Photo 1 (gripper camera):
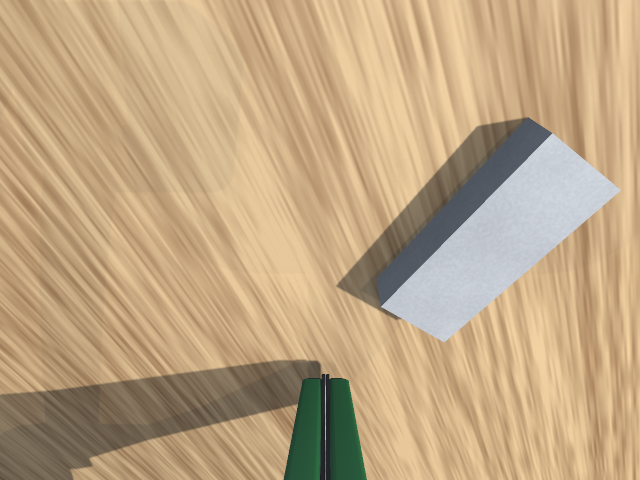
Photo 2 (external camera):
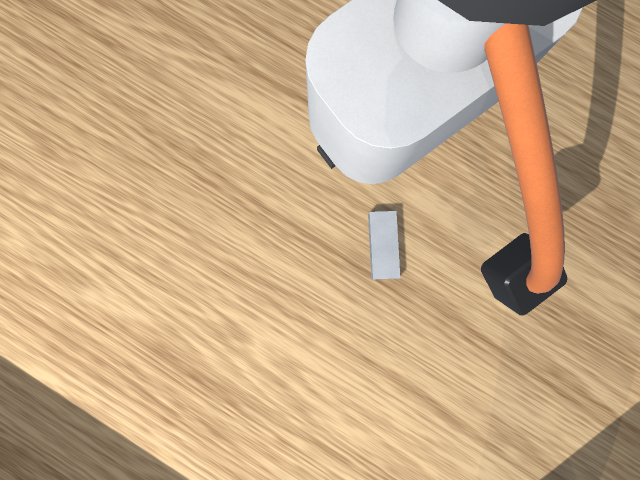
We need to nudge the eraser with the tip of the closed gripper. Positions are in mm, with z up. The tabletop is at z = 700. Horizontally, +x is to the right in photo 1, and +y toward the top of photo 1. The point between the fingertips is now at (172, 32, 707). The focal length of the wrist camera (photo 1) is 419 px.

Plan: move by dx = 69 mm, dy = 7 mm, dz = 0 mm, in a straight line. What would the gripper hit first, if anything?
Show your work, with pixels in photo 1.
Path of the gripper's tip: (325, 394) to (568, 382)
Height above the table: 7 mm to 7 mm
Nothing is in the way.
Answer: Nothing
